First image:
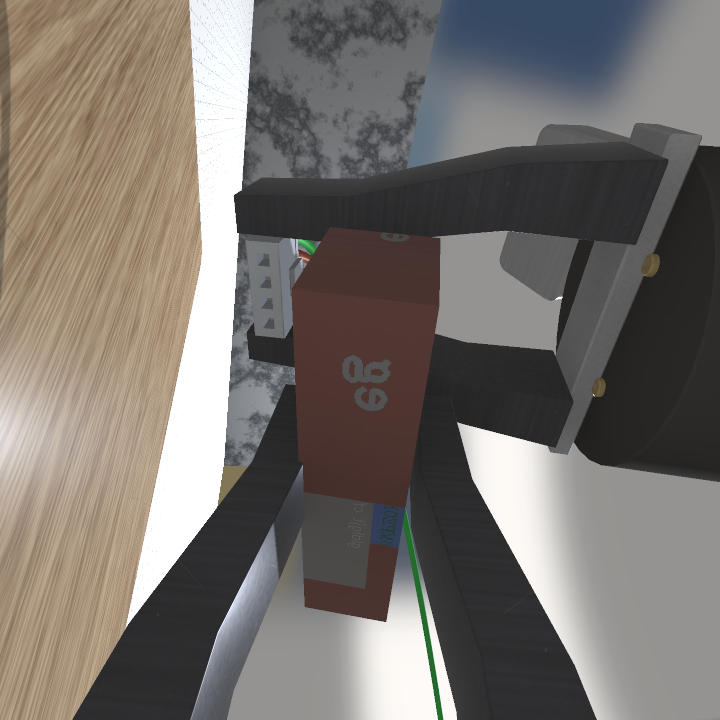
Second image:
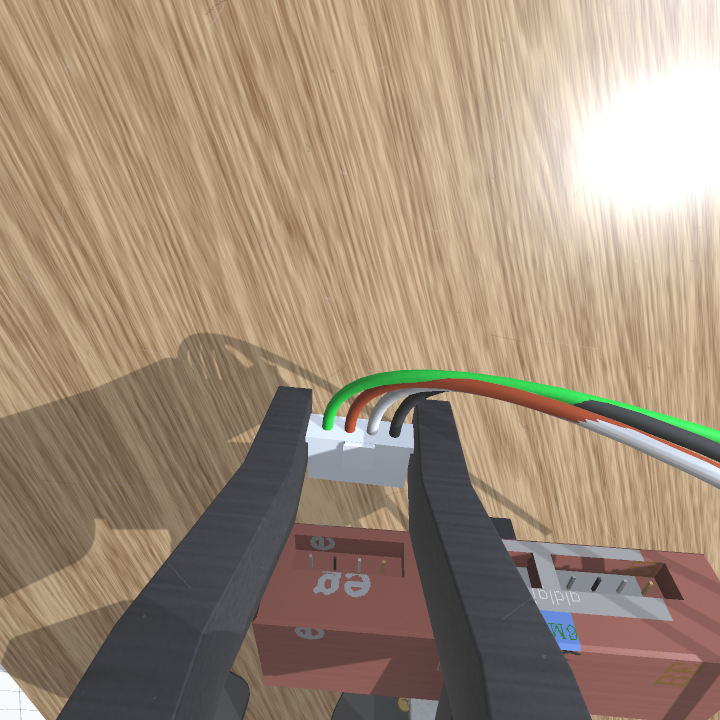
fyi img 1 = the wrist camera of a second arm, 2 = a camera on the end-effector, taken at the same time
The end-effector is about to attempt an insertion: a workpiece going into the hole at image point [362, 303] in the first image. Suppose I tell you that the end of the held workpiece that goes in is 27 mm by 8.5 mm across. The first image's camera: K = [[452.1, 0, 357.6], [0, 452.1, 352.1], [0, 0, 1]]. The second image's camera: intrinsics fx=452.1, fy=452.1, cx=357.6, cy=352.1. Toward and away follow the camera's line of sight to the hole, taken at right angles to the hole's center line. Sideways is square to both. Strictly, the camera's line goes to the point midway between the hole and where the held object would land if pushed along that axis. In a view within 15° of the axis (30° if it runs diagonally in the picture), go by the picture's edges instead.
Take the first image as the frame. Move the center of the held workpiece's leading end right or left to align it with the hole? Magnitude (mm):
23.0 mm right

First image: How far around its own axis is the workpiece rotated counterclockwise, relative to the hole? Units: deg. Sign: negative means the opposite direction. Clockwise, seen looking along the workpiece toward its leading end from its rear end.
-1

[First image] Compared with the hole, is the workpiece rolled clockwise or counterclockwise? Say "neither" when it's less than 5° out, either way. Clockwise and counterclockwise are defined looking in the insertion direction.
neither

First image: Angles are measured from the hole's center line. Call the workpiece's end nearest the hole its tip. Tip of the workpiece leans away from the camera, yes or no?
No
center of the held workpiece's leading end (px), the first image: (265, 292)
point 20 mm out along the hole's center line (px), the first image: (372, 270)
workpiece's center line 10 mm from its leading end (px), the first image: (277, 277)
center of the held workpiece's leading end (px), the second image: (357, 471)
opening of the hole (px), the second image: (347, 555)
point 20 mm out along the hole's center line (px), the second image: (348, 502)
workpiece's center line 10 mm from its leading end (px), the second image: (359, 447)
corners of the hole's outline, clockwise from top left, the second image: (294, 534), (403, 542), (404, 577), (287, 568)
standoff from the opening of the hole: 0.6 mm
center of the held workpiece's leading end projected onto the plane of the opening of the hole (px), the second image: (357, 473)
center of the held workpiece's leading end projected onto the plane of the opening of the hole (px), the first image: (265, 293)

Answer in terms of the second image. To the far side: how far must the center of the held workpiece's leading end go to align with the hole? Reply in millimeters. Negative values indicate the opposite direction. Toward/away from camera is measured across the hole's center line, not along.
-25.4

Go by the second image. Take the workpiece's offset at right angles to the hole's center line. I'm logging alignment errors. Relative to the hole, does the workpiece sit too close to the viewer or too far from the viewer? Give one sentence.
It sits too far from the viewer.
